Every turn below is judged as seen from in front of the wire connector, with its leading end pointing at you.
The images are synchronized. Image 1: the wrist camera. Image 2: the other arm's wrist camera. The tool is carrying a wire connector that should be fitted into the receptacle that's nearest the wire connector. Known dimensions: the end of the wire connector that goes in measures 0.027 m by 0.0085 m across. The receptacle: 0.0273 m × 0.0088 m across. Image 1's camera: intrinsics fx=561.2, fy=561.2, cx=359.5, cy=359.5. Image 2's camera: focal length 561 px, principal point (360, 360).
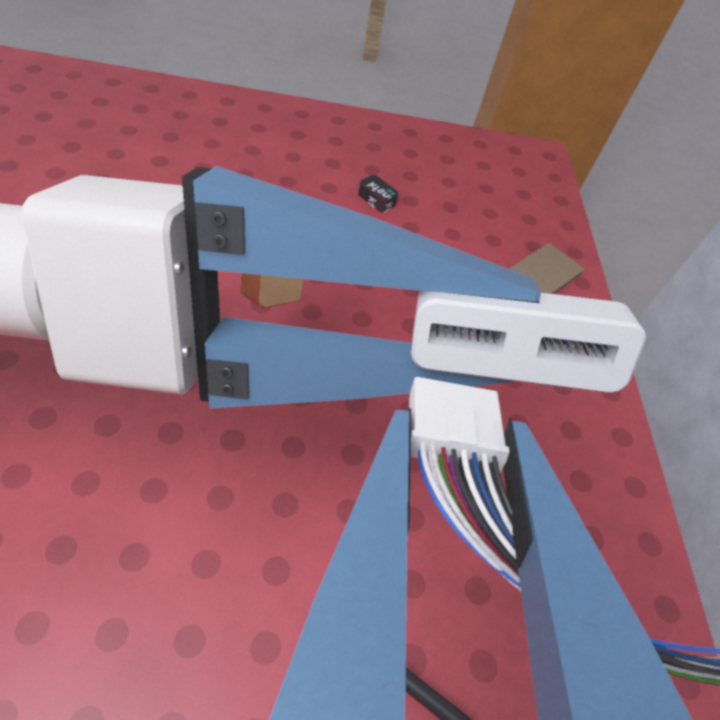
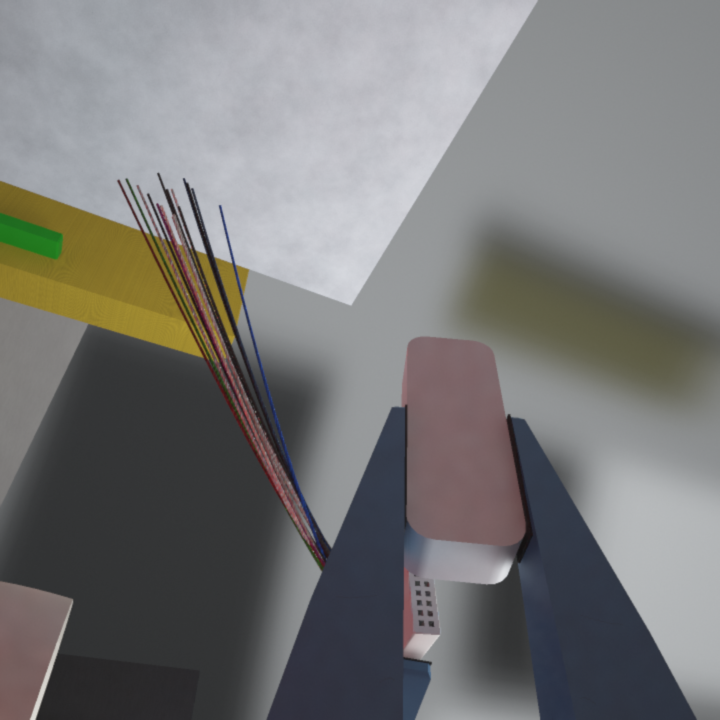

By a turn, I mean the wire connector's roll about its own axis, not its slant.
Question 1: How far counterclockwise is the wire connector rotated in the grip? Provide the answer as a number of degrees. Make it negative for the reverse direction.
6
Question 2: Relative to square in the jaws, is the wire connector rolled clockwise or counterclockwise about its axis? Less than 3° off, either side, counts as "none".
Counterclockwise
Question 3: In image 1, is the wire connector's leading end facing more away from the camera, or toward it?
Away
